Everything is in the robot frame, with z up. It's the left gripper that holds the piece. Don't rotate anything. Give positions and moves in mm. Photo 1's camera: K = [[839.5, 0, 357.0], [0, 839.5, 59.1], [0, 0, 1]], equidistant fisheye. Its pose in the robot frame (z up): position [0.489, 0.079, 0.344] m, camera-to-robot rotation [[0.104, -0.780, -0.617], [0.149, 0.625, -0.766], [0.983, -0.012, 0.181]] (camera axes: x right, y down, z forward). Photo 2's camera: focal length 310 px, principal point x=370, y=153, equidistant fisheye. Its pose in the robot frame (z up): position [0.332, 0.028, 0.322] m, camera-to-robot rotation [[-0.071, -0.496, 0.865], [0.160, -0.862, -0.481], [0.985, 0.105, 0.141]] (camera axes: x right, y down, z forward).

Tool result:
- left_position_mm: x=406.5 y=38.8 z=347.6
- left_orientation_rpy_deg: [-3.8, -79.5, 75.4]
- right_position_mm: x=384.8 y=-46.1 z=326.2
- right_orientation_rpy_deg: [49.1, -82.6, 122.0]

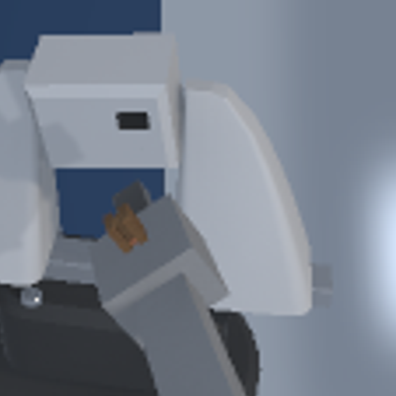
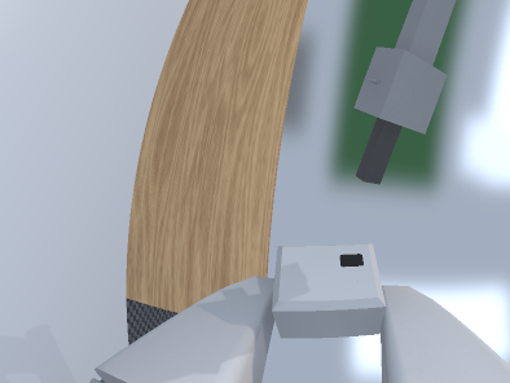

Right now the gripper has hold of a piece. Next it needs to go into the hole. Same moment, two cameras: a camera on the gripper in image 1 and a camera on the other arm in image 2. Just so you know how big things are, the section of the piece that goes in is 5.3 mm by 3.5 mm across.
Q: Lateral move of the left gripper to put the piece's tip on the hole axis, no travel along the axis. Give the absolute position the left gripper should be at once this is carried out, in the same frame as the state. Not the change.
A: x=401.8 y=38.5 z=344.7

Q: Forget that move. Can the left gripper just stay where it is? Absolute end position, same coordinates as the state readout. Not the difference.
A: x=406.5 y=38.8 z=347.6
